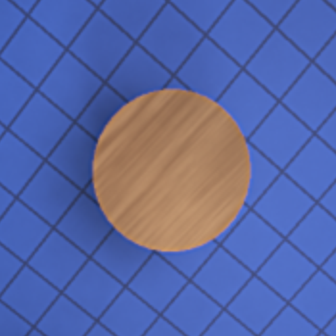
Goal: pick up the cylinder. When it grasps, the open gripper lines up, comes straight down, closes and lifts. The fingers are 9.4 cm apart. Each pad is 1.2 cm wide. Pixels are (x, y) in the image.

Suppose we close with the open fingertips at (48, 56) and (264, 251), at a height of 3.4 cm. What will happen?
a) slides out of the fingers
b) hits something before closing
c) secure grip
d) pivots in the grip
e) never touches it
c
